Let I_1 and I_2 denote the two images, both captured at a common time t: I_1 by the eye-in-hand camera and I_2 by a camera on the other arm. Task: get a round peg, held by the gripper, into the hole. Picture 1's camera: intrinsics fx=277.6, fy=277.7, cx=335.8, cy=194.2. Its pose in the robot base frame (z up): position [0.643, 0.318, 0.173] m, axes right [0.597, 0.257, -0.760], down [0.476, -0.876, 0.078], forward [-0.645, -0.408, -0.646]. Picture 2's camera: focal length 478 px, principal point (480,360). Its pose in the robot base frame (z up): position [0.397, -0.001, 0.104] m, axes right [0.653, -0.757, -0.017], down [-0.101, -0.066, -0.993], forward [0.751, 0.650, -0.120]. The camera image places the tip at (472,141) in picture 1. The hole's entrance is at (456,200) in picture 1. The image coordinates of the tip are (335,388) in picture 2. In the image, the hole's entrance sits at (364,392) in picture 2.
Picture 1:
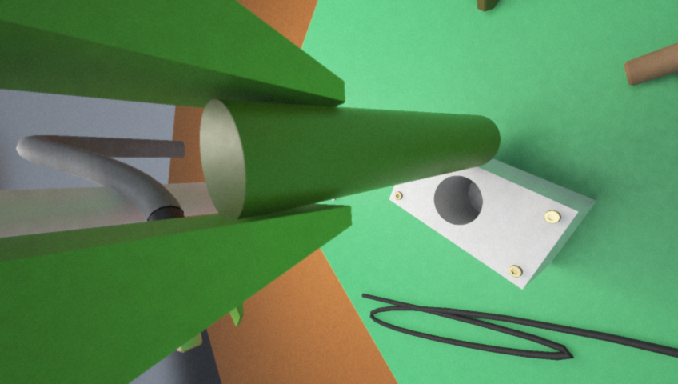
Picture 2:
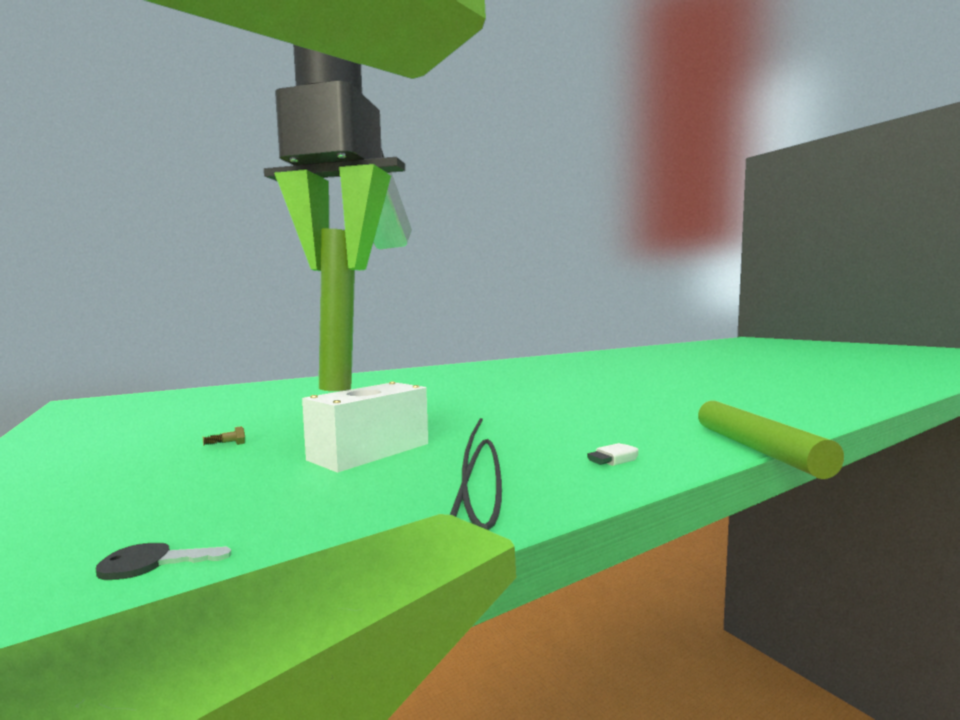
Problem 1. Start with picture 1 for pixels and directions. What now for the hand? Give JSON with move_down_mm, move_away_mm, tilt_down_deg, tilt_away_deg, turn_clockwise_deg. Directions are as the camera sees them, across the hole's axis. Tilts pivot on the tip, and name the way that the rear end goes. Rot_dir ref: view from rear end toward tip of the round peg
{"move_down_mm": 27.0, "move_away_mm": 8.6, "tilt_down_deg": -5, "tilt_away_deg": 0, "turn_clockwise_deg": 0}

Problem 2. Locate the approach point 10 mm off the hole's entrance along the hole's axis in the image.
(446,202)

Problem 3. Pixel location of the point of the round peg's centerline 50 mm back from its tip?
(407,147)

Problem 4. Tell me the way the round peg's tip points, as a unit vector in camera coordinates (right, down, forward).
[0.75, -0.16, 0.64]

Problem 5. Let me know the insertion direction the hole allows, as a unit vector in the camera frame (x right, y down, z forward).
[0.76, -0.08, 0.65]

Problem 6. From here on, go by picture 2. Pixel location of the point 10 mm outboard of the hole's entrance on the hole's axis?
(363,378)

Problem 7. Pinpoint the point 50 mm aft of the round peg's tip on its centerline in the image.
(336,319)

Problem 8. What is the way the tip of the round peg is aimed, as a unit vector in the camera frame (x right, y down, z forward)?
[-0.06, 0.99, 0.13]

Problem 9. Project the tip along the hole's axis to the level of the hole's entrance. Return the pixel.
(335,389)

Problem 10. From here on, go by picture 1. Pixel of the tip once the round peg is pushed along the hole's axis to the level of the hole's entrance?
(473,141)
